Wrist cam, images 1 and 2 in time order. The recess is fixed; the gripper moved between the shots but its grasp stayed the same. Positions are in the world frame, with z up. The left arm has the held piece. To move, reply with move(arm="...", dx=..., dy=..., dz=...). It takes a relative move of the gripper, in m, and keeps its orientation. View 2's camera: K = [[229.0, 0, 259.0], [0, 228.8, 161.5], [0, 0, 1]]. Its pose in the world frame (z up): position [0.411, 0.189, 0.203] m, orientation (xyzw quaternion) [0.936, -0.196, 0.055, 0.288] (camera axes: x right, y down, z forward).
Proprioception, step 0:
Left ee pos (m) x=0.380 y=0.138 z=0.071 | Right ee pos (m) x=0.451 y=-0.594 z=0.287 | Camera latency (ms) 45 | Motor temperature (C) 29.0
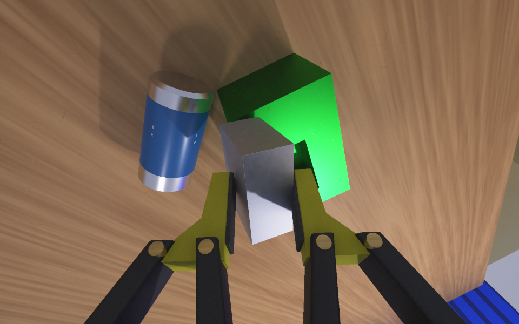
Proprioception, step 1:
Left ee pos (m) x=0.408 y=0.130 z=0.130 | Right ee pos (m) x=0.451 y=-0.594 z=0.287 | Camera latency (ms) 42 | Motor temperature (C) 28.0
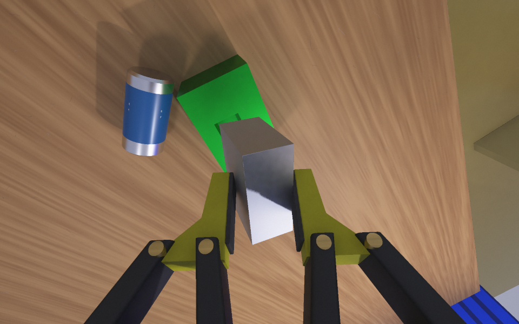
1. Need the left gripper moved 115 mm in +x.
move(arm="left", dx=0.115, dy=0.000, dz=0.000)
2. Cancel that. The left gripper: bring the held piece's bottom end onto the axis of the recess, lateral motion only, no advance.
move(arm="left", dx=-0.003, dy=-0.023, dz=0.000)
